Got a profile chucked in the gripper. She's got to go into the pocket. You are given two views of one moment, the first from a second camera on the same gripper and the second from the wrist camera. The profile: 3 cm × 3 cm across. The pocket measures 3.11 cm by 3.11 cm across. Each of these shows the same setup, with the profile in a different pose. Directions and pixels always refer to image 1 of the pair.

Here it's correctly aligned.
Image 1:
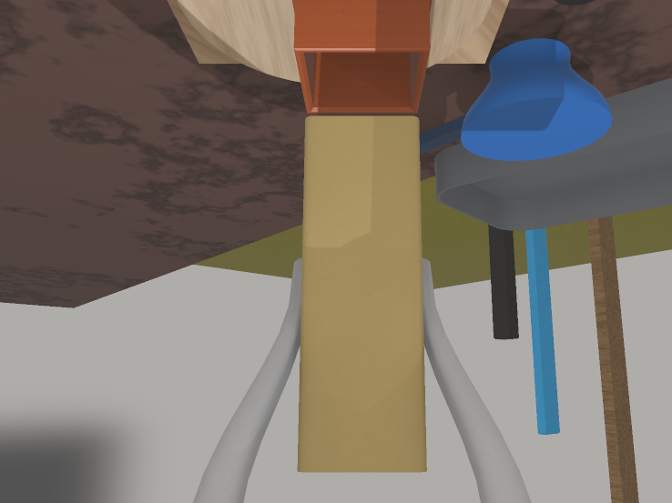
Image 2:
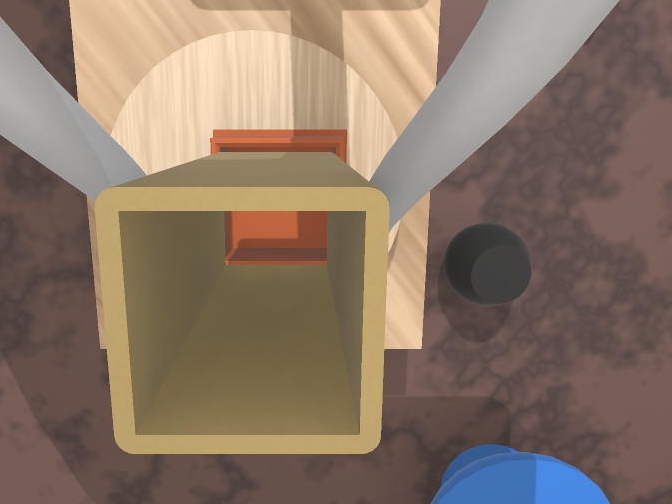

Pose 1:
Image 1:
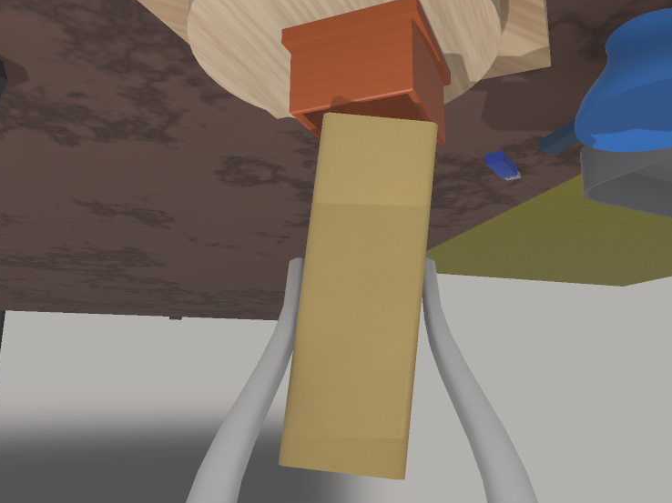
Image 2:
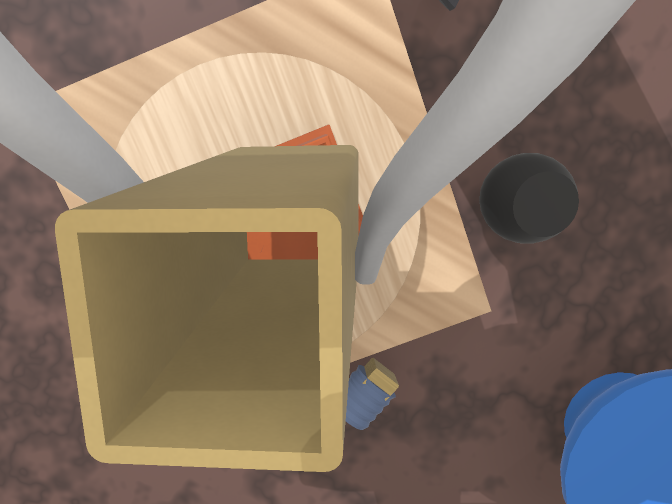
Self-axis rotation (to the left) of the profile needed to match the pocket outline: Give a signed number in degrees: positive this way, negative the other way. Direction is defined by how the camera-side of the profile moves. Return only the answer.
+20
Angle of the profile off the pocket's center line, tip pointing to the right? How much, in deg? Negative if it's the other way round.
+6
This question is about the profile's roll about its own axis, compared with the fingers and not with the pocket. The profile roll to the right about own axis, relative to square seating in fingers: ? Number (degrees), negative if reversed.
-1
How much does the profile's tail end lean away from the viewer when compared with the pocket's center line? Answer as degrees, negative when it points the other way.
+2
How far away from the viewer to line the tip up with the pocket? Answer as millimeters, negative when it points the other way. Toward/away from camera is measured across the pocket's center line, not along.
+5.7
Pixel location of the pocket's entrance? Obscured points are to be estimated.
(371, 129)
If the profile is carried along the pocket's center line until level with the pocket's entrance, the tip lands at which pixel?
(379, 120)

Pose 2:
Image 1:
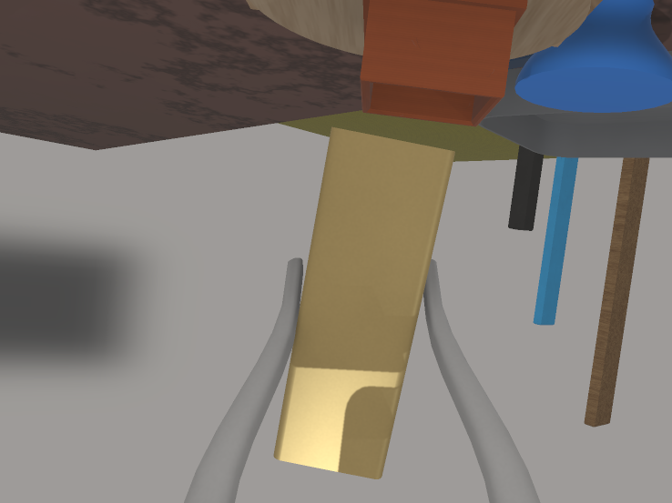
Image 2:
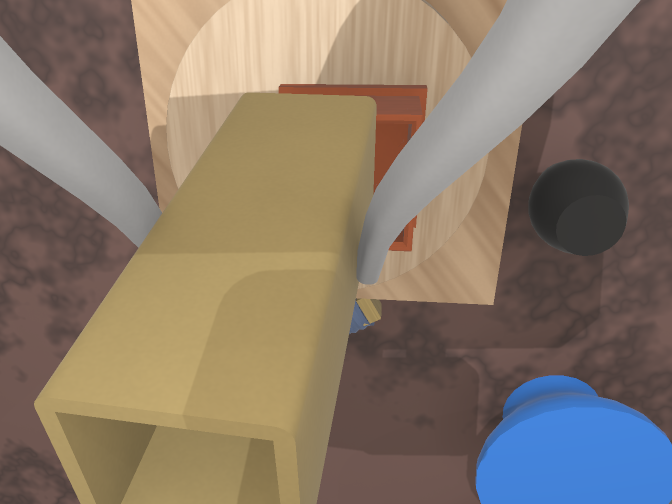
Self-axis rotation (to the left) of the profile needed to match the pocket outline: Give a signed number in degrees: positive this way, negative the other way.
0
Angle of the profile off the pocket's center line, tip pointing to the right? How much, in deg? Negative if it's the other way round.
+4
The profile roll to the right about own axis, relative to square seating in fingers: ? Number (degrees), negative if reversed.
-3
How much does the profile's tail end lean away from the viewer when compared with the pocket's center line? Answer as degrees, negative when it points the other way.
+10
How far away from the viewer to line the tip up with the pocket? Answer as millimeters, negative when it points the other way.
+11.0
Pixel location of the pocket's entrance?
(425, 106)
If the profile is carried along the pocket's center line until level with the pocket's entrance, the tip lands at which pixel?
(399, 92)

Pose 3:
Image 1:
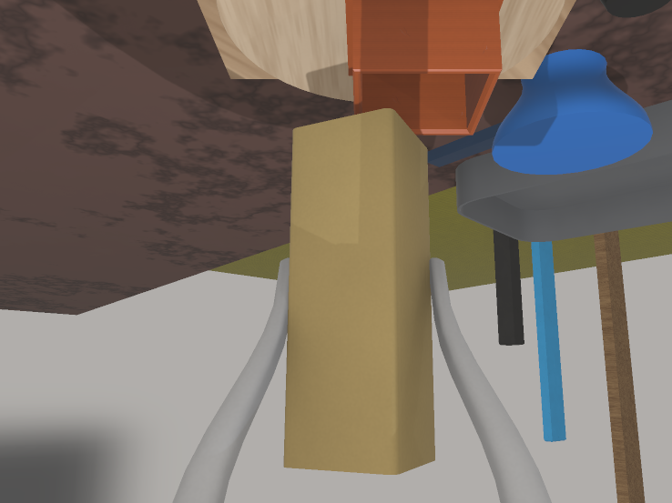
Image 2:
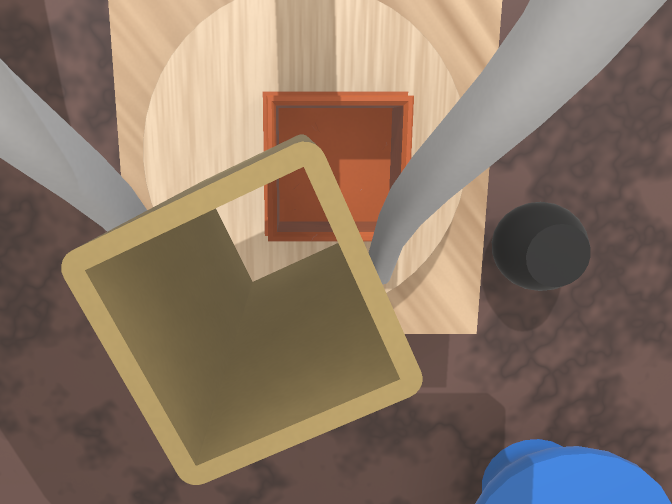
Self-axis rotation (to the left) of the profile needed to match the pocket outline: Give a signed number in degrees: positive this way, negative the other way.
-25
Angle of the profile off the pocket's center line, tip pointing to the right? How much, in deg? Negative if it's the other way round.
0
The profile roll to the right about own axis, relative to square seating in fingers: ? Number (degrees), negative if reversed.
-25
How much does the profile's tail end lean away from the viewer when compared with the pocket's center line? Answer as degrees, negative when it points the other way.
0
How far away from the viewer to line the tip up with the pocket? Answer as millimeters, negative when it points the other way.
-9.5
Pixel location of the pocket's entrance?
(420, 106)
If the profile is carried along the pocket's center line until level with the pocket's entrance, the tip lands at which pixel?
(362, 124)

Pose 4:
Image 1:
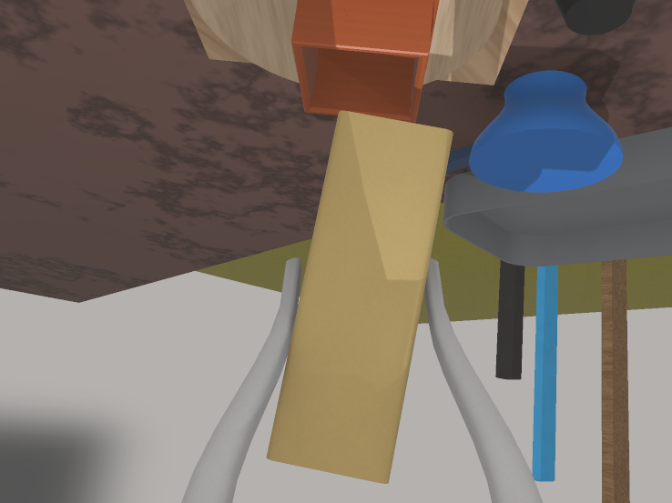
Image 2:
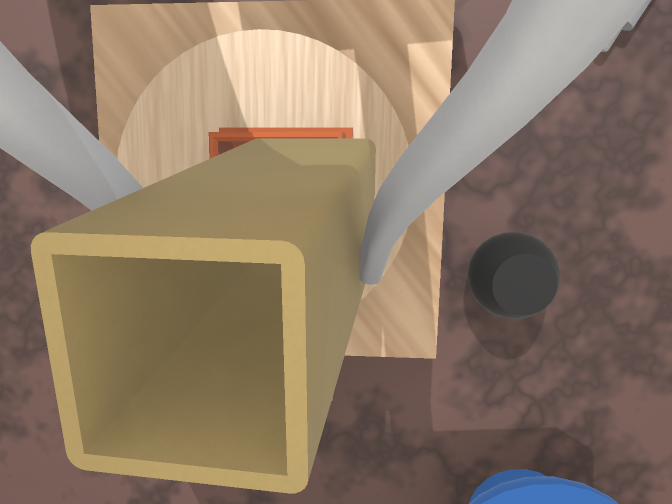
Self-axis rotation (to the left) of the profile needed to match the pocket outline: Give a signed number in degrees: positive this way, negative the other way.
0
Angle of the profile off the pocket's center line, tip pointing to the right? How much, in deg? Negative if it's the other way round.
+5
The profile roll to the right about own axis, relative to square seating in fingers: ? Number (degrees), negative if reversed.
-1
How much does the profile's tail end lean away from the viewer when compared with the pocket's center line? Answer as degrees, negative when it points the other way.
+8
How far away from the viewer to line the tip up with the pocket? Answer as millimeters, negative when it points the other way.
+1.1
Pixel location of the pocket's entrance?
(359, 87)
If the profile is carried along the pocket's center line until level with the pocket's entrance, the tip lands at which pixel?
(398, 89)
